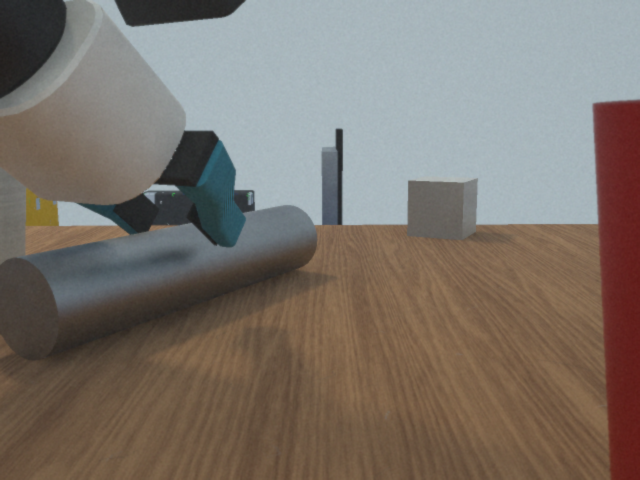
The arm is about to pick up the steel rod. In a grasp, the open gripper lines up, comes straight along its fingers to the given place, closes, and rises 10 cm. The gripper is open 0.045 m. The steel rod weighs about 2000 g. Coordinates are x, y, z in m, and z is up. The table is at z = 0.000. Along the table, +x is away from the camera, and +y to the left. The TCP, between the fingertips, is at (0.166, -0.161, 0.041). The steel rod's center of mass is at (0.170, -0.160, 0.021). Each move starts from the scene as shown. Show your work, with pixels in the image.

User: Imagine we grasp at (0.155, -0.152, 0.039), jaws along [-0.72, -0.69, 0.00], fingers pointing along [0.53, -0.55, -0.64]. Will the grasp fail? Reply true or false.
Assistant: Open fingertips: (140, 229) and (189, 240)
Their height above the table: 0.039 m
Way in: clear.
The fingers overlap it by 0.014 m from their tips.
They meet a corner or a slope.
That's too steep for friction to hold.
Answer: true

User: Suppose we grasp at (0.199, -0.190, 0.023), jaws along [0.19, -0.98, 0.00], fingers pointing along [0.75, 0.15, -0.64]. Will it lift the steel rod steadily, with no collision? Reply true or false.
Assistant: Open fingertips: (210, 250) and (291, 247)
Their height above the table: 0.023 m
Way in: a finger hits the steel rod at (189, 231).
Answer: false

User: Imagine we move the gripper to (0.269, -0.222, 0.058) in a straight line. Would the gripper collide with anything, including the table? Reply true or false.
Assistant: Path of the gripper's tip: (186, 226) to (310, 176)
Height above the table: 0.041 m to 0.058 m
Nothing is in the way.
Answer: false
